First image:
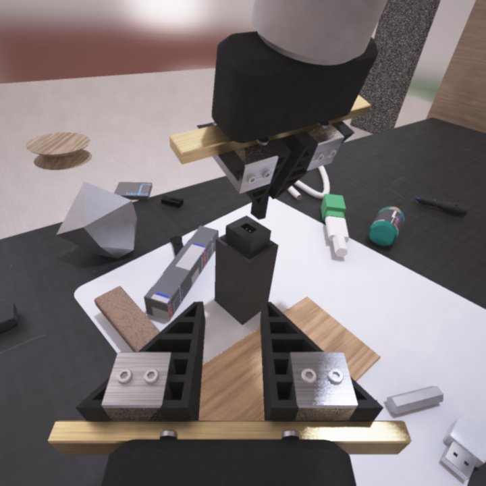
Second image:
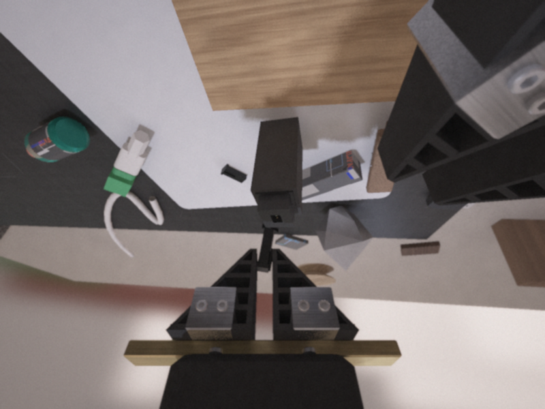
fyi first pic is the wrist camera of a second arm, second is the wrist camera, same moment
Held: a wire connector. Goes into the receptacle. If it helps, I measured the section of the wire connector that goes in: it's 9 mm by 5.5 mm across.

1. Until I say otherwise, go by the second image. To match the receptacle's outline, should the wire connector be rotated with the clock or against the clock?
against

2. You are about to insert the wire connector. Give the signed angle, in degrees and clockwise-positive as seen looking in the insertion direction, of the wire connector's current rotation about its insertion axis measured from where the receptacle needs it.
+12°

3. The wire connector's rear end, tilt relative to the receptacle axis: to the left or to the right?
left

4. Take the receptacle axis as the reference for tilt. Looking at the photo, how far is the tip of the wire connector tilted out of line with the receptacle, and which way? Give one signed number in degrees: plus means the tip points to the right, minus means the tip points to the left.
5°

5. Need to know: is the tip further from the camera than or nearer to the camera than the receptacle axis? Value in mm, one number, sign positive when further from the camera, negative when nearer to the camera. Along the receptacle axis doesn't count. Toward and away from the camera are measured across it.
-3.3

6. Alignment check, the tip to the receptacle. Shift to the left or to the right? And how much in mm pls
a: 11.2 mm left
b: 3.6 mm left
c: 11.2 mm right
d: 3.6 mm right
d

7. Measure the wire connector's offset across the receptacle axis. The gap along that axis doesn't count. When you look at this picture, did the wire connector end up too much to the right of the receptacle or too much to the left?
left

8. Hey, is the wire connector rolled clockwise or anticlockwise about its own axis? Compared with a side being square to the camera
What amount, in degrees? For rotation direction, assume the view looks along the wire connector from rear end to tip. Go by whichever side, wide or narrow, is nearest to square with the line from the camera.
Hard to tell from this view: probably between 5° clockwise and 24° anticlockwise. A closer look or another angle would help.

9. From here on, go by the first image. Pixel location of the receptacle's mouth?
[248, 228]

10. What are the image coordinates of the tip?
[257, 216]

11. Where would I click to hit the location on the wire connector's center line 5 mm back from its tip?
[258, 208]

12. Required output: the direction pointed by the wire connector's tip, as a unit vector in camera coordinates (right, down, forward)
[-0.10, 0.84, 0.54]

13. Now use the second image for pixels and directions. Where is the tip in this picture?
[269, 231]

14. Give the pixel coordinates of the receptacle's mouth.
[276, 218]

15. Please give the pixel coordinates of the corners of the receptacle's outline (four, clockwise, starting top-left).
[269, 215], [280, 214], [282, 222], [273, 222]

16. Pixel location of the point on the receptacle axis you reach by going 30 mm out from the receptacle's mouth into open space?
[272, 268]

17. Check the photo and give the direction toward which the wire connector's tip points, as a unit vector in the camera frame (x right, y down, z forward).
[0.16, -0.87, 0.46]

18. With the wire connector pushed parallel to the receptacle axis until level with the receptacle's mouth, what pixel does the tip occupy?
[270, 215]

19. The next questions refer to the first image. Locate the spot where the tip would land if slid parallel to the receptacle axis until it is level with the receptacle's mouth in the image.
[256, 229]
